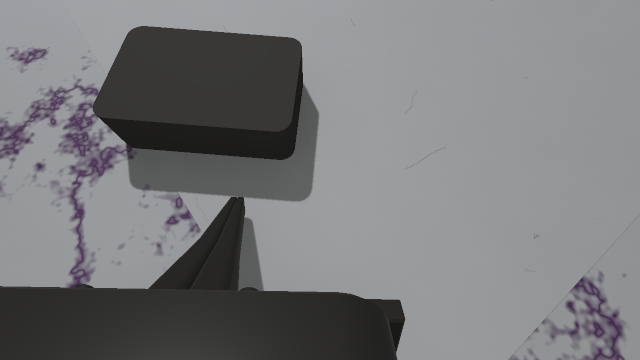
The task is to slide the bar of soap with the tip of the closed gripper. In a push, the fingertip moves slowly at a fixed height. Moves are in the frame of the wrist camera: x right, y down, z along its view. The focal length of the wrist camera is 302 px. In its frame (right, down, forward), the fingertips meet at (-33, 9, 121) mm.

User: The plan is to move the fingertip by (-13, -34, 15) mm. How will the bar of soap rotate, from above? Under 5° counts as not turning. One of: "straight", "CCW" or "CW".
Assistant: straight
